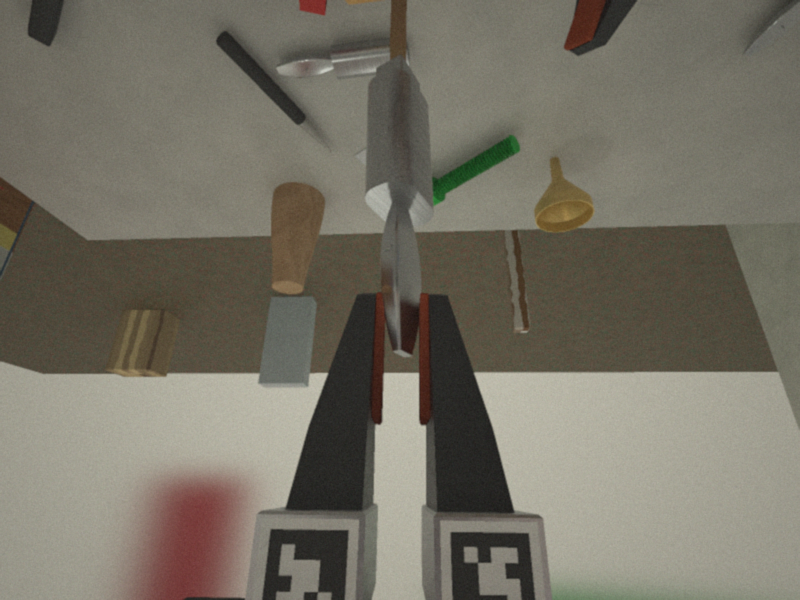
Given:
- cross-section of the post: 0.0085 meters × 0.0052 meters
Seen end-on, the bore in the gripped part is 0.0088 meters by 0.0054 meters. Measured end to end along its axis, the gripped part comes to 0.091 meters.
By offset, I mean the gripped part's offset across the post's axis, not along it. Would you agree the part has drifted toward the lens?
No
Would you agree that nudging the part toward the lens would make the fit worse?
No
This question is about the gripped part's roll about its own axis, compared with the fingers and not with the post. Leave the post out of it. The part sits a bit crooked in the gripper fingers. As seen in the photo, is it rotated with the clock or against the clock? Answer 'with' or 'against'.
against
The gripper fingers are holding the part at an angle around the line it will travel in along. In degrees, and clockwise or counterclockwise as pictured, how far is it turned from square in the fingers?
29.8 degrees, counterclockwise
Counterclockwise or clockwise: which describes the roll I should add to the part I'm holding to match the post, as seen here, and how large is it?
Clockwise, 29.8°.
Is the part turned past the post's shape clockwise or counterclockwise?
counterclockwise
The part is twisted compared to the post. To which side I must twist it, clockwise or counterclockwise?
Clockwise
